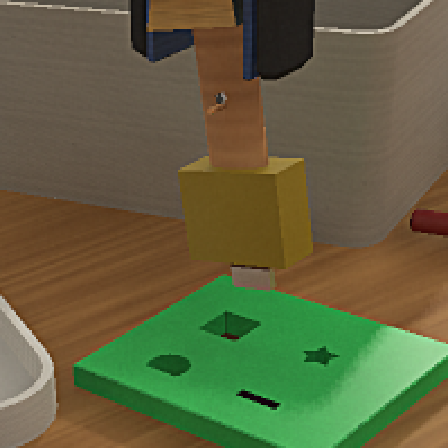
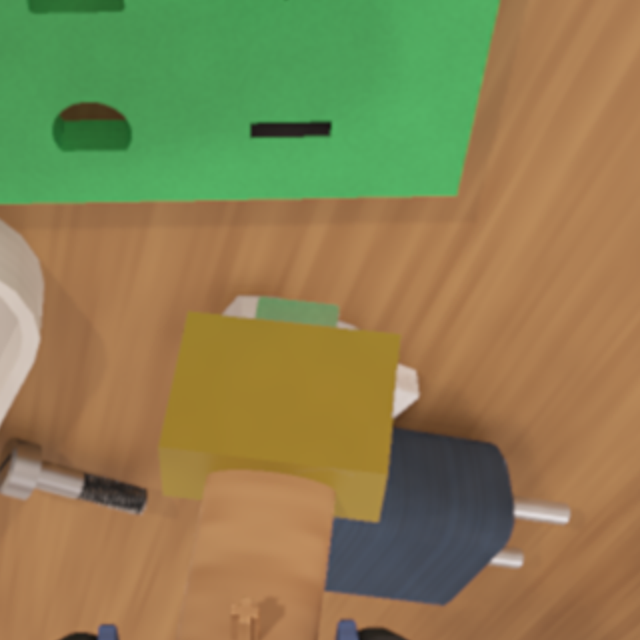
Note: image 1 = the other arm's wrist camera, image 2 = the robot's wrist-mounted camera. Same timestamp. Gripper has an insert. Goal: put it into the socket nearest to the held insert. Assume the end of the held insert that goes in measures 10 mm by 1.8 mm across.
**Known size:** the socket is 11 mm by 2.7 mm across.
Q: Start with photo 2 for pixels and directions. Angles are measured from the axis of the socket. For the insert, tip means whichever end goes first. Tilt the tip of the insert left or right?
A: Left
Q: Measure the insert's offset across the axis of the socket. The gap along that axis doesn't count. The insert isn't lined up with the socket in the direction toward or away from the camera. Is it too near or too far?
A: Too far
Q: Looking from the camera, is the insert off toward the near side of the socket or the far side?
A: Far side
